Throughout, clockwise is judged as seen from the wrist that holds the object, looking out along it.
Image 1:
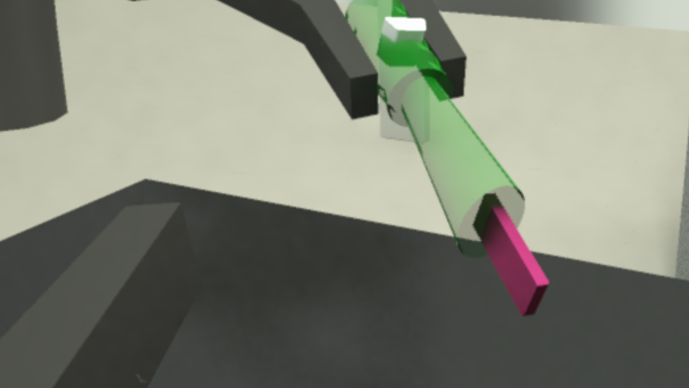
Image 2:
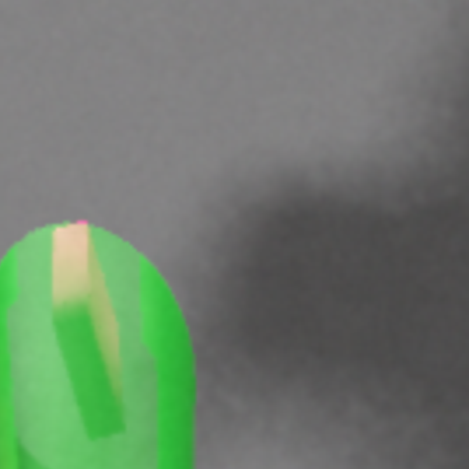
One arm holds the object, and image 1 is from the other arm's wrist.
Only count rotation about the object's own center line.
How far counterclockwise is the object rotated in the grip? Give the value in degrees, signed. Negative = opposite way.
12
